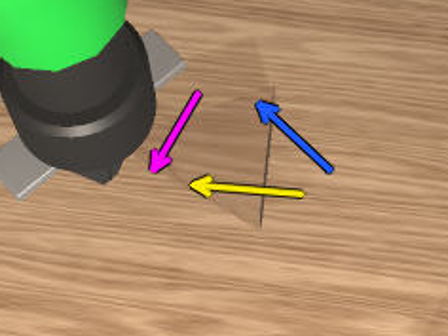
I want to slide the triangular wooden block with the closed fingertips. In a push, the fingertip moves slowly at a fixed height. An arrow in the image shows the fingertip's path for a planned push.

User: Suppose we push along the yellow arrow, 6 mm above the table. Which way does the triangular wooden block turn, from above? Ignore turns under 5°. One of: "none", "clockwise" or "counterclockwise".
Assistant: clockwise
